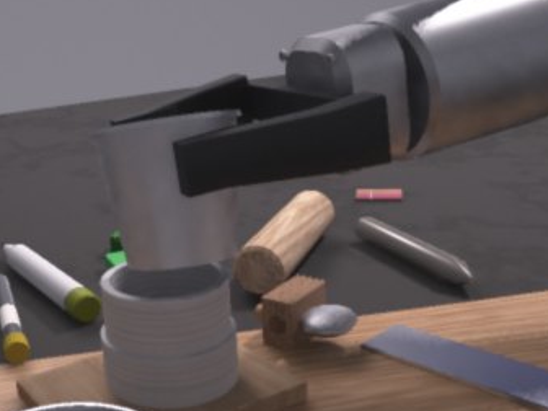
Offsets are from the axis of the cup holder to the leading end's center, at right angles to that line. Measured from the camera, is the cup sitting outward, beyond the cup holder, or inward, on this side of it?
Inward
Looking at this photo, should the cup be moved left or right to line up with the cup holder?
It should be moved left.
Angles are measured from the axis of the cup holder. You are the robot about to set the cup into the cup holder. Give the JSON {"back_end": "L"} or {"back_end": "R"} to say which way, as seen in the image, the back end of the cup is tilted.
{"back_end": "L"}
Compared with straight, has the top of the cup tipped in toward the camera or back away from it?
It has tipped 13 degrees back away from the camera.
